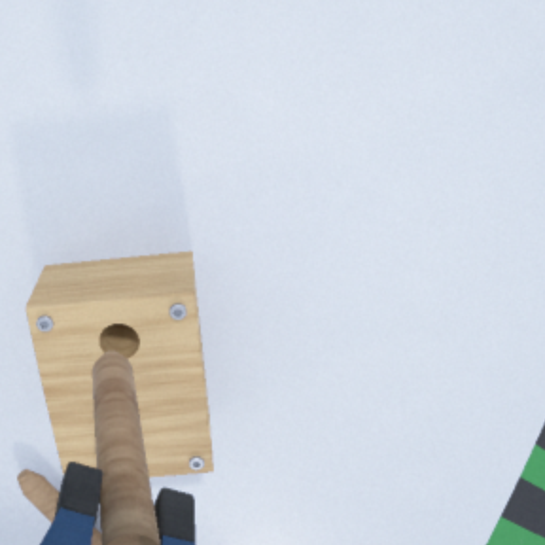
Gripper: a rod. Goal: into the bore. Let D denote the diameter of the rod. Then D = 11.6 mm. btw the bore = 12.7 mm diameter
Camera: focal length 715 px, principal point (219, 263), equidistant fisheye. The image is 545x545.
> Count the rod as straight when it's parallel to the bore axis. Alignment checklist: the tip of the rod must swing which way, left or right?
right

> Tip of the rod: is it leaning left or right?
Left.
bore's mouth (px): (119, 341)
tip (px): (111, 359)
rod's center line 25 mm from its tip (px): (115, 406)
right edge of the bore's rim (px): (139, 345)
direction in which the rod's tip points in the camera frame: [-0.18, -0.36, 0.91]
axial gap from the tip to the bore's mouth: 0.013 m
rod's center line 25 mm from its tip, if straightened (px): (103, 406)
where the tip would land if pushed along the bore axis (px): (114, 338)
